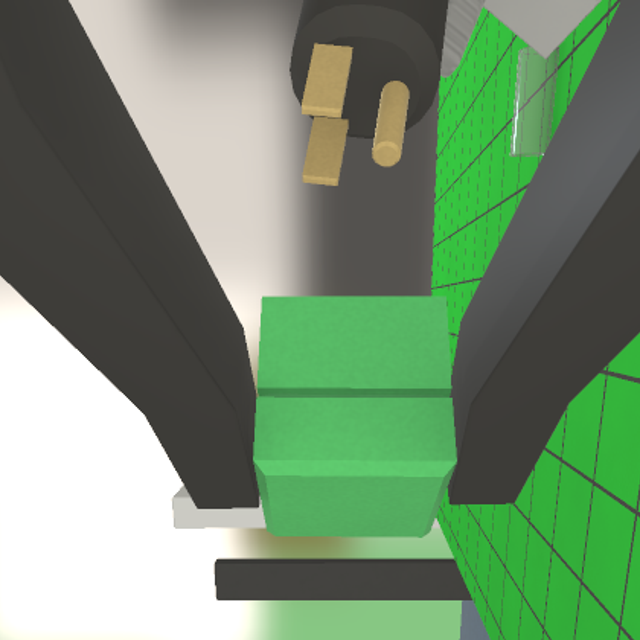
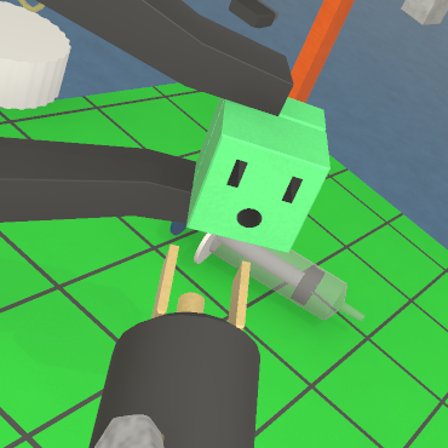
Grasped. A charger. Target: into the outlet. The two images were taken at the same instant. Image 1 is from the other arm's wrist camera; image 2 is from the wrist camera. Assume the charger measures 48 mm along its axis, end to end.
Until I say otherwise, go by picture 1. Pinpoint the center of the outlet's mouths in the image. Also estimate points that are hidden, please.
(350, 347)

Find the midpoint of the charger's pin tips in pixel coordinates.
(350, 152)

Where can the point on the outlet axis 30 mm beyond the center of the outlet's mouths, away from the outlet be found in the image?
(349, 209)

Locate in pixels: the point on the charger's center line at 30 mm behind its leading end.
(371, 32)

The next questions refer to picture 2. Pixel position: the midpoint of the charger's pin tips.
(199, 279)

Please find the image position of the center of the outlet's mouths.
(257, 199)

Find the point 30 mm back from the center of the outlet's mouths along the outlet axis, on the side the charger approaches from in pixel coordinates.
(255, 289)

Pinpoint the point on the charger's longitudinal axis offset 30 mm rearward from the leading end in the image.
(177, 425)

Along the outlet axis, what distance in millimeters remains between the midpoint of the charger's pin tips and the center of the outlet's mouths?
30.9 mm

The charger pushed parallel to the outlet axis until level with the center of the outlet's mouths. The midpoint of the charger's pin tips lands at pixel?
(211, 185)

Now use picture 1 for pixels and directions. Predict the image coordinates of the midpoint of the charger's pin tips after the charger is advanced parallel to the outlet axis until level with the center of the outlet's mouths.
(351, 302)

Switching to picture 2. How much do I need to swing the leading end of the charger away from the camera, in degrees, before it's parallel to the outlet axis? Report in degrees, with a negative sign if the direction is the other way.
7

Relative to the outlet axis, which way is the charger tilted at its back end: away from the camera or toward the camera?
Away

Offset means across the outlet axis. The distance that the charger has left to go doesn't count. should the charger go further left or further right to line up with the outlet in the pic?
further right

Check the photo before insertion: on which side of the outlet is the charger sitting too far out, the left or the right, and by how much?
The left, 10.2 mm

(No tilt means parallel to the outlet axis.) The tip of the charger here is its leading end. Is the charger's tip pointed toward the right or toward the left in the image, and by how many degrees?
Toward the right, 2°

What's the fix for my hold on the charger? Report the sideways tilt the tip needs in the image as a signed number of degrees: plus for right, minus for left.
-2°

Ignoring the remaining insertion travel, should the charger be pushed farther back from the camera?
Yes.

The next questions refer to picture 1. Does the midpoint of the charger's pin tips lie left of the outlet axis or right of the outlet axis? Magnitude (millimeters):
Right, 0.3 mm
